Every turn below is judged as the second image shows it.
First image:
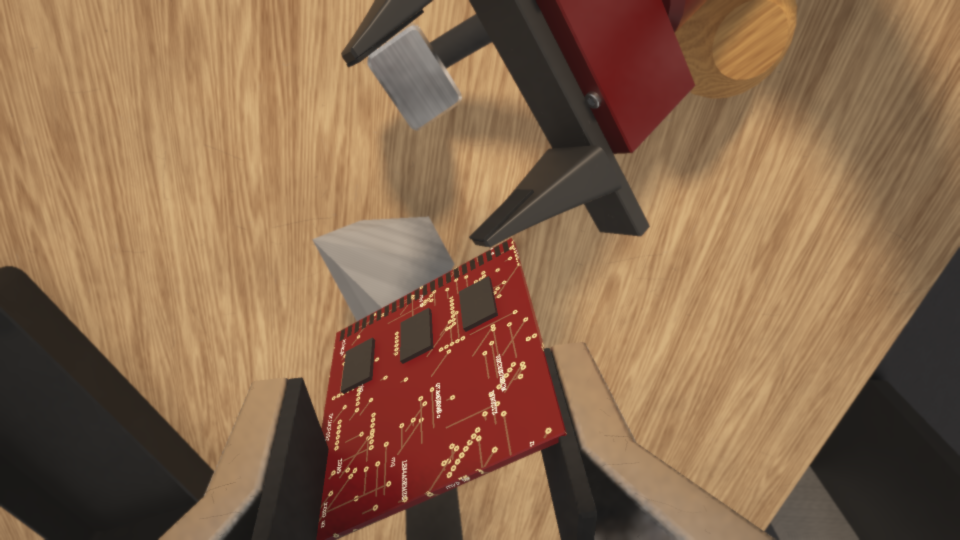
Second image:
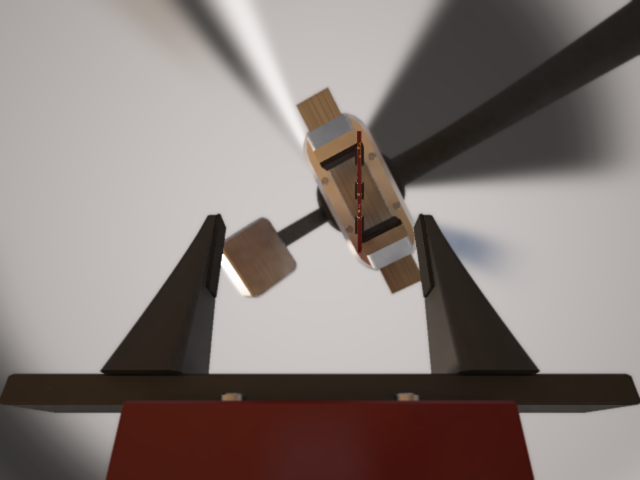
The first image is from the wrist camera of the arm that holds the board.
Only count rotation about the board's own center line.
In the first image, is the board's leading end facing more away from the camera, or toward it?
away

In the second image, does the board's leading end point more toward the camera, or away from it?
toward

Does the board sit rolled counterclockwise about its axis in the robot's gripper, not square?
no
